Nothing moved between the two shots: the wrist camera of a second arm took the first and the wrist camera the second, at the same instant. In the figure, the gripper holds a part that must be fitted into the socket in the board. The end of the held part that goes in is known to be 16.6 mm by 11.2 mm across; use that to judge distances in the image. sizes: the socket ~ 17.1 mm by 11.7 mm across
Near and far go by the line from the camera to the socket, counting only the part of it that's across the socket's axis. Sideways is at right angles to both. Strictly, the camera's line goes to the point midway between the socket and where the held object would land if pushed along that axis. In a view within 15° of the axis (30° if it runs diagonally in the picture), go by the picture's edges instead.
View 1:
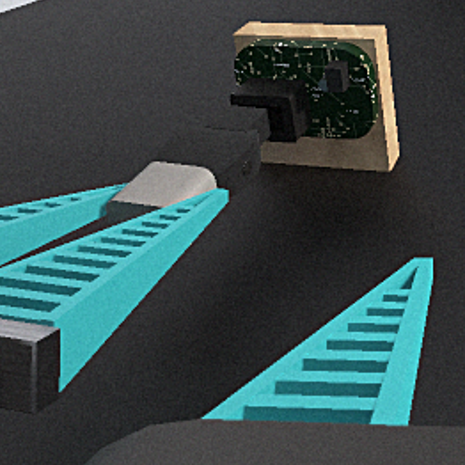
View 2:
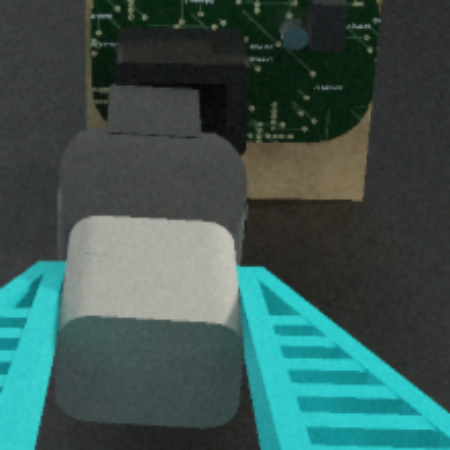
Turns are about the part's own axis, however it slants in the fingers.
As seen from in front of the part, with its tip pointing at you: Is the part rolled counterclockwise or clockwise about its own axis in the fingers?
counterclockwise
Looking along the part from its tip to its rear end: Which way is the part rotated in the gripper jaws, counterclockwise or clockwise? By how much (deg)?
counterclockwise, 2.2°
